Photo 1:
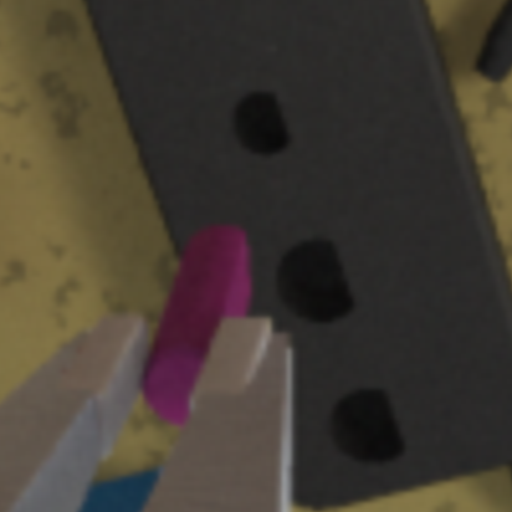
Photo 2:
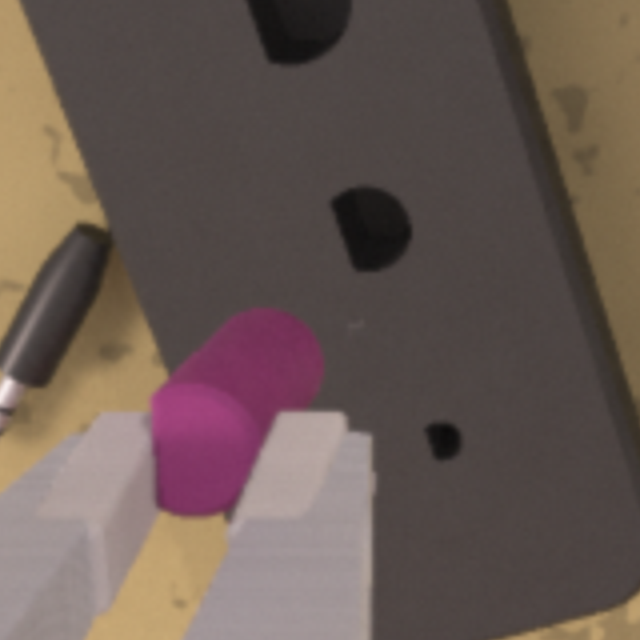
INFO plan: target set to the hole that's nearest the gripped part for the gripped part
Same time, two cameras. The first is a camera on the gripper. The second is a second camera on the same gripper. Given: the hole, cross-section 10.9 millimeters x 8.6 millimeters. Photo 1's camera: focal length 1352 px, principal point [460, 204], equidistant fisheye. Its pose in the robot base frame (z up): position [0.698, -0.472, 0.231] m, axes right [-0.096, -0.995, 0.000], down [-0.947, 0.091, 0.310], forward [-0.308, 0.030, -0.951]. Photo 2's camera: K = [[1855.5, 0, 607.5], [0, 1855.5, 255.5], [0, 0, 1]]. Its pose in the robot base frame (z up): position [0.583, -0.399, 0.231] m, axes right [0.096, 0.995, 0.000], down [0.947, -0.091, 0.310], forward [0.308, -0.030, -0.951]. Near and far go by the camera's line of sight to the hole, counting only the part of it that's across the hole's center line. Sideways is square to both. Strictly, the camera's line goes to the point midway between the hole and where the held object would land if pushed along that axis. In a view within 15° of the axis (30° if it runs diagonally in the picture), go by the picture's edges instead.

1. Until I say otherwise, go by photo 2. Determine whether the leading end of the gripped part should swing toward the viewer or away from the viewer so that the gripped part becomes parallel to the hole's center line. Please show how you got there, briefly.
Leading end at [267, 363]
20 mm back along its center line: [219, 420]
If it were straight, that would be at [224, 452]
The difference has a component of 26.8 px toward the viewer
At about 11.16 px/mm, that's 26.8 / 11.16 = 2.4 mm
Its back end leans asin(2.4 / 20) = 7° that way, so its leading end points away from the viewer
Final answer: Toward
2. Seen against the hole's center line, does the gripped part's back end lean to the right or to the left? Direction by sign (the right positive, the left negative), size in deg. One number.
-4
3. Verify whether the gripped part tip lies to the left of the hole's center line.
Yes
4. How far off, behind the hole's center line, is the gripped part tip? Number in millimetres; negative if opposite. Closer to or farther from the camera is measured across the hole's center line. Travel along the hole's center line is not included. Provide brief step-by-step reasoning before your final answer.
Photo 2: leading end at [267, 363], hole at [366, 229]
Photo 1: leading end at [225, 260], hole at [264, 123]
Let g be the gap along the axis, d the offset away from photo 2's camera, and s the offset to the right in photo 2
s ≈ -3.7 mm
In photo 2 it looks 14.9 mm out along the axis: 0.32 g + 0.95 d + 0.02 s = 14.9
In photo 1 it looks 17.6 mm out along the axis: 0.29 g - 0.95 d + 0.08 s = 17.6
Solving: g = 53.9 mm, d = -2.4 mm
Final answer: -2.4
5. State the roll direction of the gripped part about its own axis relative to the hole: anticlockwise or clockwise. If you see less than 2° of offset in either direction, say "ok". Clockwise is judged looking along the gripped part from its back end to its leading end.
Clockwise
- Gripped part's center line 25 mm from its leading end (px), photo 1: [194, 366]
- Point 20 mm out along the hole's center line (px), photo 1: [246, 157]
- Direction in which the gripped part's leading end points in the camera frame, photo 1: [-0.01, -0.44, 0.90]
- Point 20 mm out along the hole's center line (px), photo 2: [343, 283]
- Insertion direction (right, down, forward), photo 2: [0.00, -0.31, 0.95]
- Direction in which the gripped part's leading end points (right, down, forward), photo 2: [0.01, -0.17, 0.98]
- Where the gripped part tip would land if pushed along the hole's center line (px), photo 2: [345, 198]
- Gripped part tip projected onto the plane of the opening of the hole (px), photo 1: [279, 145]
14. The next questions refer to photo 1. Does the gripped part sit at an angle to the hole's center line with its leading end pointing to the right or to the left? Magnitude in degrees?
Left, 5°
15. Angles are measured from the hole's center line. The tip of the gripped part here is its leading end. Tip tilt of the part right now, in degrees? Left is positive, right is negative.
+5°
